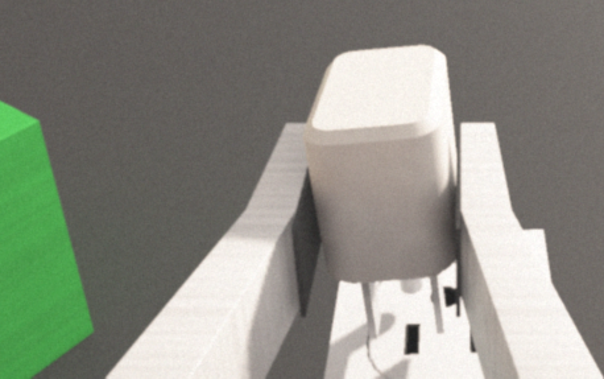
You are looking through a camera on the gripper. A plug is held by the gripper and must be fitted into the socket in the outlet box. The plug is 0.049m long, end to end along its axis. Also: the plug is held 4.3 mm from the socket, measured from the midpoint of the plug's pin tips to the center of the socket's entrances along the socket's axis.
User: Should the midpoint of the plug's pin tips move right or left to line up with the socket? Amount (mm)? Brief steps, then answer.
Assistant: Tip at [410, 307], socket at [444, 318]
Gap along the axis ≈ 4.3 mm
Pushed straight in, it lands at [411, 324]
Its miss has a component of 33.9 px left
Scale that way ≈ 5.02 px/mm
Offset = 33.9 / 5.02 = 6.8 mm
Answer: Right, 6.8 mm
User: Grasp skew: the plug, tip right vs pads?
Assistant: Yes
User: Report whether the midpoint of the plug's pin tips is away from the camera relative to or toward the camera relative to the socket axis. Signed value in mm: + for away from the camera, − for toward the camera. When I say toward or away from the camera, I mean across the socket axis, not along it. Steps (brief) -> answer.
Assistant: Tip at [410, 307], socket at [444, 318]
Gap along the axis ≈ 4.3 mm
Pushed straight in, it lands at [411, 324]
Its miss has a component of 3.6 px toward the camera
Scale that way ≈ 3.79 px/mm
Offset = 3.6 / 3.79 = 0.9 mm
Answer: -0.9
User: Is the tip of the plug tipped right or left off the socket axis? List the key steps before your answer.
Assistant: Tip at [410, 307]
30 mm back along its center line: [391, 175]
If it were straight, that would be at [401, 182]
The difference has a component of 10.6 px left
At about 5.44 px/mm, that's 10.6 / 5.44 = 1.9 mm
Its tail end leans asin(1.9 / 30) = 4° that way, so its tip points right
Answer: Right
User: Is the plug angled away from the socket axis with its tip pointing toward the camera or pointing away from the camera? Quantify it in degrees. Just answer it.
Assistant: Toward, 5°
